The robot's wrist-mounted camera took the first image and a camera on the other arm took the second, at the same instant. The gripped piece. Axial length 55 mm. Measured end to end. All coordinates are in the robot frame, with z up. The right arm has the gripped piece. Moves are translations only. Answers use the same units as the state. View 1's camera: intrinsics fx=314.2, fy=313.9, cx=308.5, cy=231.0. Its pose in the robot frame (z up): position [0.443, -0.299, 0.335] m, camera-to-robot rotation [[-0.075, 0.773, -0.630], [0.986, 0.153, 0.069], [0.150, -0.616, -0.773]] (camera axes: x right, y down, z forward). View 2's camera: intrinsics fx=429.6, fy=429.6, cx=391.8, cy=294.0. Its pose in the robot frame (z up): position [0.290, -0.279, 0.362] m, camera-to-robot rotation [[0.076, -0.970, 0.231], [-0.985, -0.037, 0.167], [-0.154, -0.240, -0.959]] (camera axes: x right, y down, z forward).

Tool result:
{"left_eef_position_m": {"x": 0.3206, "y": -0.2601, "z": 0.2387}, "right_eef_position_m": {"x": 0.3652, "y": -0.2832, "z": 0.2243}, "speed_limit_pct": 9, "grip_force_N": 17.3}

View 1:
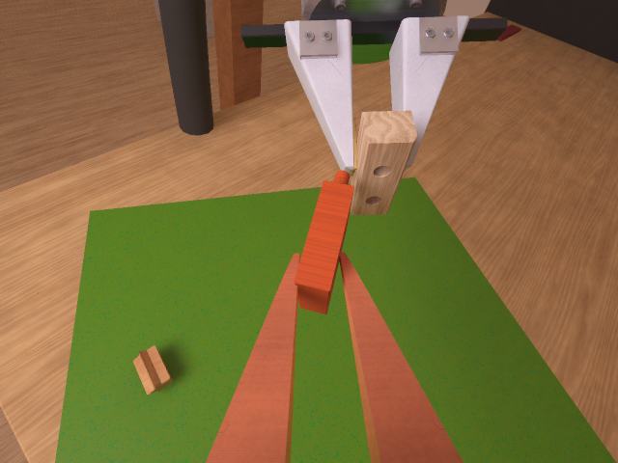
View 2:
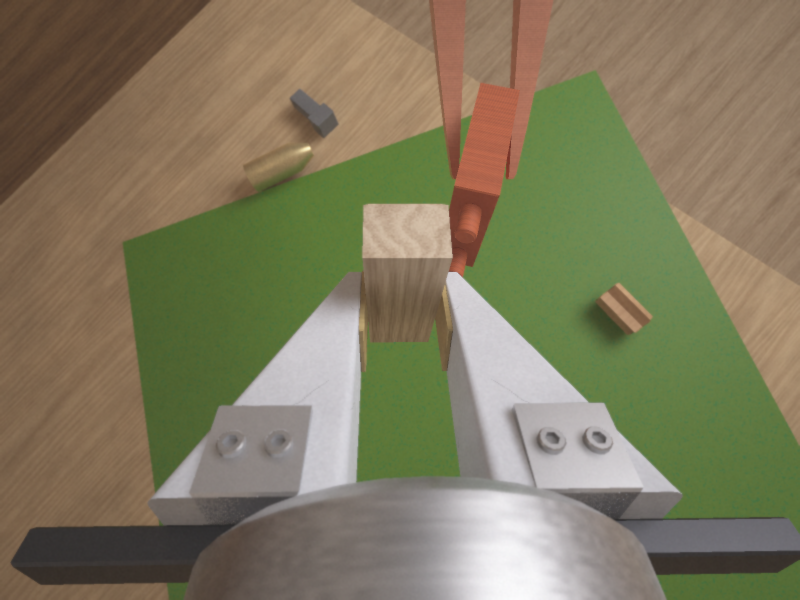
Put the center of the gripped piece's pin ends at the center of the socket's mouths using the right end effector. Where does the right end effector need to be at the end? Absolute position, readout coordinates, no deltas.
{"x": 0.3626, "y": -0.2662, "z": 0.2270}
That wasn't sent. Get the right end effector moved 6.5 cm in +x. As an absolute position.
{"x": 0.4302, "y": -0.2832, "z": 0.2243}
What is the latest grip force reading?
17.3 N
